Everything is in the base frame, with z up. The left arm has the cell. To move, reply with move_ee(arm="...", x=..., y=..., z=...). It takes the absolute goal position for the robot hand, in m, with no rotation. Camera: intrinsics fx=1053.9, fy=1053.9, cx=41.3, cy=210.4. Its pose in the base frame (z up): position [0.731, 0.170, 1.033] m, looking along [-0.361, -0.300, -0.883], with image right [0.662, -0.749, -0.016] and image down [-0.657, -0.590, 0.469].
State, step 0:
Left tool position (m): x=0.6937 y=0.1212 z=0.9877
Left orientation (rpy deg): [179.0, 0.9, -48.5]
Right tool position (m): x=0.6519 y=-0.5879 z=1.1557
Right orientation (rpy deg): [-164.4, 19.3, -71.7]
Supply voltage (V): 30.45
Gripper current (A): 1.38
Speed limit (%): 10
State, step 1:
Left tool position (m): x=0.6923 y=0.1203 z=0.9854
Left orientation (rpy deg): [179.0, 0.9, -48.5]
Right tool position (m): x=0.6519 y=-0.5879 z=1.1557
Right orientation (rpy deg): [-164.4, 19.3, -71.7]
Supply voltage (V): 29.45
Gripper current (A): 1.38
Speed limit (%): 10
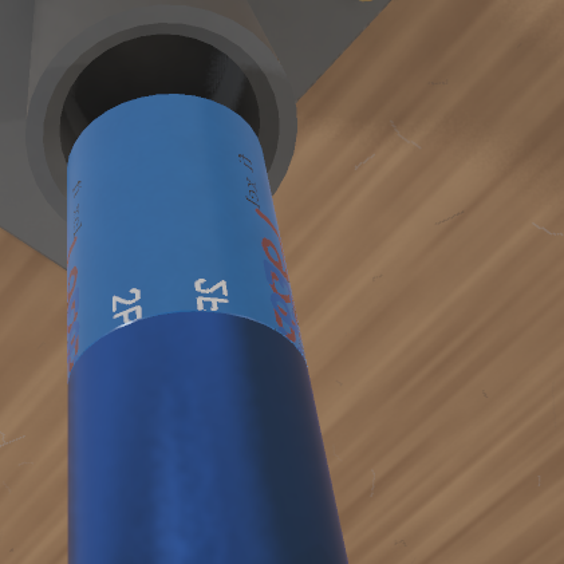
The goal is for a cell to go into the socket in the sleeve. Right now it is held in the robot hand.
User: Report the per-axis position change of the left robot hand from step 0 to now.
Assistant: x=-0.0014 y=-0.0009 z=-0.0023
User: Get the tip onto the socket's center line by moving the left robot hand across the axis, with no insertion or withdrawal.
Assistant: move_ee(arm="left", x=0.6925, y=0.1200, z=0.9854)
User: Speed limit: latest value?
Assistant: 10%
